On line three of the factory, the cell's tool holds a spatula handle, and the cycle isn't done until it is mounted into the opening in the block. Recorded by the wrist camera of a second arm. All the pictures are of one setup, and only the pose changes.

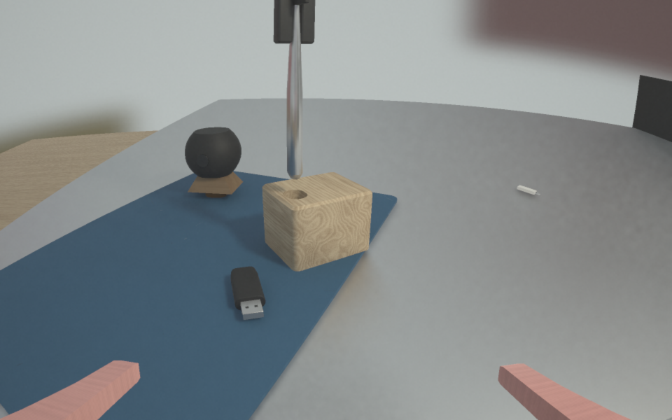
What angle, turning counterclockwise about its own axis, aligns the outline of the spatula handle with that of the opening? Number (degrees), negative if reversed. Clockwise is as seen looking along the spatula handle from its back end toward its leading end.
0
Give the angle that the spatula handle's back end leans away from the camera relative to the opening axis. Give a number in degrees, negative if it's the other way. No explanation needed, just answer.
0
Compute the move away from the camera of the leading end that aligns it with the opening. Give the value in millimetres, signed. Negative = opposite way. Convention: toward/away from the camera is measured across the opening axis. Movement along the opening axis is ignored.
0
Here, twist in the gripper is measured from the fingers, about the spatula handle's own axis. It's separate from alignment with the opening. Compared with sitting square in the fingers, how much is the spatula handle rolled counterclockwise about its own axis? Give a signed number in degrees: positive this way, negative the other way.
0
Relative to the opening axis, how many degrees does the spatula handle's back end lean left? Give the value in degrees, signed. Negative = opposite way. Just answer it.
0
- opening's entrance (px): (295, 194)
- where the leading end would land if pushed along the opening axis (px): (295, 194)
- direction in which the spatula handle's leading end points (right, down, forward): [-0.02, 0.92, 0.39]

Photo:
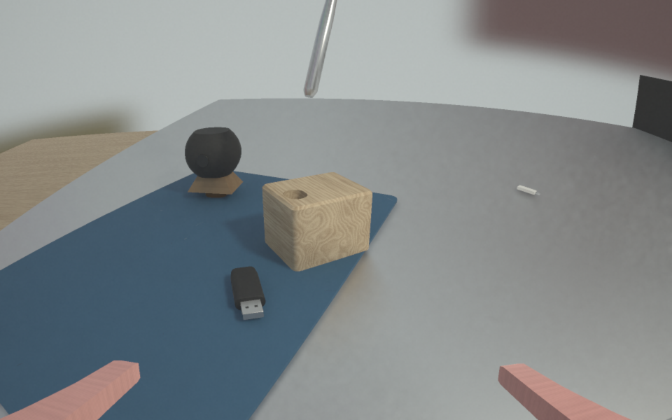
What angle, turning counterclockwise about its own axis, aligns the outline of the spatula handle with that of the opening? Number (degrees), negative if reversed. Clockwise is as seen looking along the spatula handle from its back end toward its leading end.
19
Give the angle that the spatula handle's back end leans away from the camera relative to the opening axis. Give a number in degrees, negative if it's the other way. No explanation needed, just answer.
19
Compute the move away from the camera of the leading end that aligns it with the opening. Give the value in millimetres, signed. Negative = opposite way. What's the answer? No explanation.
-12
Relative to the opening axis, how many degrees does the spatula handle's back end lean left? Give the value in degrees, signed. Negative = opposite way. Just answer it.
-12
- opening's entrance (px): (295, 194)
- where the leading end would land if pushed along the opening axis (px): (308, 188)
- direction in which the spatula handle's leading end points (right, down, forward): [-0.20, 0.98, 0.06]

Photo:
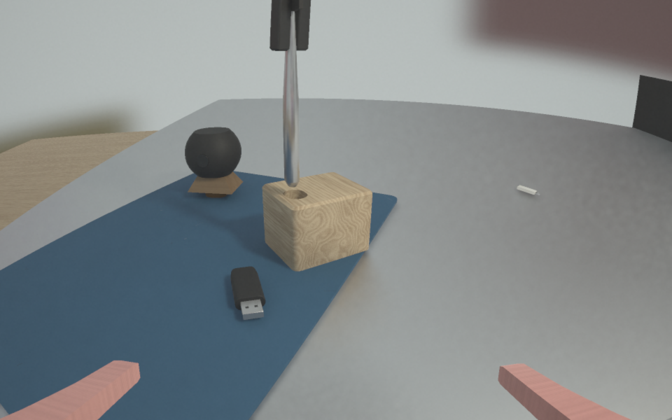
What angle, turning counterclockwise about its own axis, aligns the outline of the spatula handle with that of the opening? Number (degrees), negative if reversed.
4
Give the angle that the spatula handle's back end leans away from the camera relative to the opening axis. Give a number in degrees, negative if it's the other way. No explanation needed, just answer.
0
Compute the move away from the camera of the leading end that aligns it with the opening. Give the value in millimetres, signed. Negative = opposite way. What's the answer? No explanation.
3
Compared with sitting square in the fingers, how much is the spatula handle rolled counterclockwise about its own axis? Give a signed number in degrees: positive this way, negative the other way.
-20
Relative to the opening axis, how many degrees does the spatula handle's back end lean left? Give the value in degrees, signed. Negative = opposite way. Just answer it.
0
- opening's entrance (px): (295, 194)
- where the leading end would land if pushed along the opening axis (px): (292, 195)
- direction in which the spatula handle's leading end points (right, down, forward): [-0.02, 0.92, 0.40]

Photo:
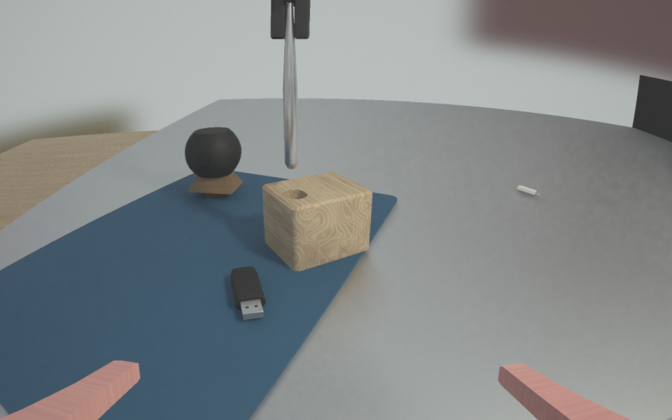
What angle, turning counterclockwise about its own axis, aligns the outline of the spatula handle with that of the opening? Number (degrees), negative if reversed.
42
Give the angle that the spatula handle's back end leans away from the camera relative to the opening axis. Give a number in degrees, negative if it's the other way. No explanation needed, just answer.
4
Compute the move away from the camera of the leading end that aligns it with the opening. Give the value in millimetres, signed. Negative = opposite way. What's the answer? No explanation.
-11
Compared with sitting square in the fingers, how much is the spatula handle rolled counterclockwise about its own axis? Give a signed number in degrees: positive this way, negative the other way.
-7
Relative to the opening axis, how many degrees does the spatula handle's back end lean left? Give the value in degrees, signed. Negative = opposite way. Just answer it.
1
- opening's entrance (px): (295, 194)
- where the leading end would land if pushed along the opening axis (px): (292, 188)
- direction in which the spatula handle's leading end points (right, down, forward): [0.00, 0.94, 0.33]

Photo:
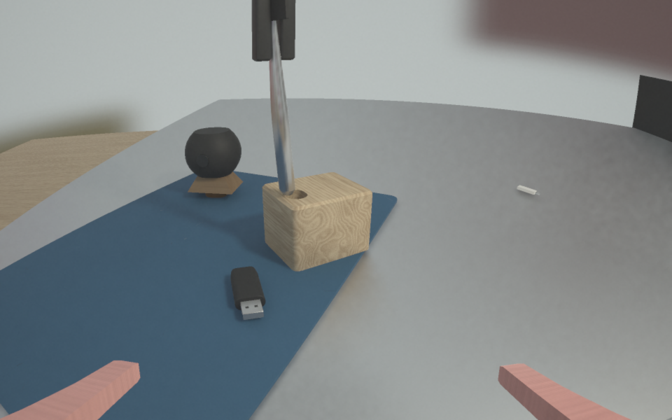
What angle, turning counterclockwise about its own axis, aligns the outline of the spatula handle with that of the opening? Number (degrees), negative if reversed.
-13
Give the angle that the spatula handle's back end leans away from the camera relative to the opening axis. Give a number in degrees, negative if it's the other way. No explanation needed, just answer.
-3
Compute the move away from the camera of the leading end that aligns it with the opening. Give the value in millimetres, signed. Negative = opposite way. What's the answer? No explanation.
3
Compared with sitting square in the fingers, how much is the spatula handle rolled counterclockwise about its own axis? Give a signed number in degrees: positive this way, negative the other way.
13
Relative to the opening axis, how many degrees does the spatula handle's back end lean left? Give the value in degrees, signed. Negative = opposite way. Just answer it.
5
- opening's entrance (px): (295, 194)
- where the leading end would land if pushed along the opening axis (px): (287, 195)
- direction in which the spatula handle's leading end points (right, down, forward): [0.05, 0.90, 0.44]
